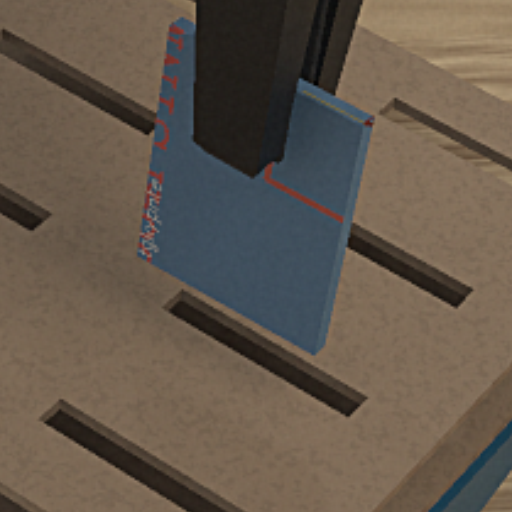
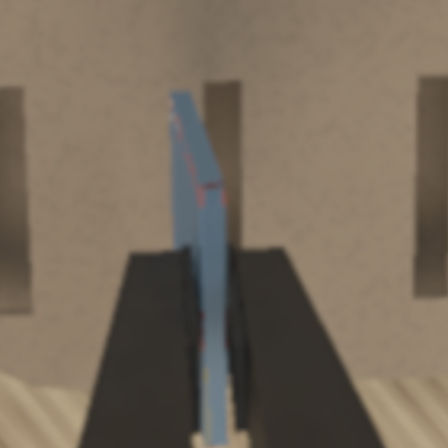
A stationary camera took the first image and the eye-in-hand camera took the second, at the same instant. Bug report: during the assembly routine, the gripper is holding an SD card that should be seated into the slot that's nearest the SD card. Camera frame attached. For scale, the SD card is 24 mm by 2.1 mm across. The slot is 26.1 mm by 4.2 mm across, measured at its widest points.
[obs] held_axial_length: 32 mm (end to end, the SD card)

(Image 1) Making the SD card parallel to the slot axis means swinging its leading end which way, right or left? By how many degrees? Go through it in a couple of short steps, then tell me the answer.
Leading end at (229, 301)
10 mm back along its center line: (241, 233)
If it were straight, that would be at (240, 235)
The difference has a component of 0.6 px right
At about 9.29 px/mm, that's 0.6 / 9.29 = 0.1 mm
Its tail end leans asin(0.1 / 10) = 1° that way, so its leading end points left
Answer: Right, 1°
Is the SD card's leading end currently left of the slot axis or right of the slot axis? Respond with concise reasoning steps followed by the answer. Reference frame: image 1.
Leading end at (229, 301), slot at (263, 352)
Gap along the axis ≈ 9.9 mm
Pushed straight in, it lands at (218, 363)
Its miss has a component of 42.1 px left
Scale that way ≈ 8.79 px/mm
Offset = 42.1 / 8.79 = 4.8 mm
Answer: Left
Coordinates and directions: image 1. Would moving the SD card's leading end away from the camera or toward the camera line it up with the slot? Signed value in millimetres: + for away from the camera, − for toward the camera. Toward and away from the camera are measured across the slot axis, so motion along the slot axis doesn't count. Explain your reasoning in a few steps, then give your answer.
Image 1: leading end at (229, 301), slot at (263, 352)
Image 2: leading end at (181, 203), slot at (223, 196)
Let g be the gap along the axis, d the offset away from image 1's camera, and s the offset to the right in image 1
s ≈ -4.8 mm
In image 1 it looks 4.8 mm out along the axis: 0.71 g + 0.71 d + 0.01 s = 4.8
In image 2 it looks -4.4 mm across the axis (right is positive): 0.96 d + 0.3 s = -4.4
Solving: g = 9.9 mm, d = -3.1 mm
Answer: 3.1
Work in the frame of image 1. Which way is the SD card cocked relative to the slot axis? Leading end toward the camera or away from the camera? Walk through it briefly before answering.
Leading end at (229, 301)
10 mm back along its center line: (241, 233)
If it were straight, that would be at (240, 235)
The difference has a component of 2.9 px away from the camera
At about 6.31 px/mm, that's 2.9 / 6.31 = 0.5 mm
Its tail end leans asin(0.5 / 10) = 3° that way, so its leading end points toward the camera
Answer: Toward
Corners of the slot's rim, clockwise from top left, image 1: (161, 307), (182, 289), (368, 397), (348, 417)
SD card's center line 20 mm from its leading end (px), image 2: (200, 270)
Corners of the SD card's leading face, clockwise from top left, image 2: (169, 90), (189, 90), (193, 311), (173, 312)
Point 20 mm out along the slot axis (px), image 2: (237, 262)
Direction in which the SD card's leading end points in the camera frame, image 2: [-0.14, -0.25, 0.96]
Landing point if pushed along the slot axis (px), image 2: (177, 173)
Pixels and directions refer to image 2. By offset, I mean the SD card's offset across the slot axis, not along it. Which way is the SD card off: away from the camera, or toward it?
toward
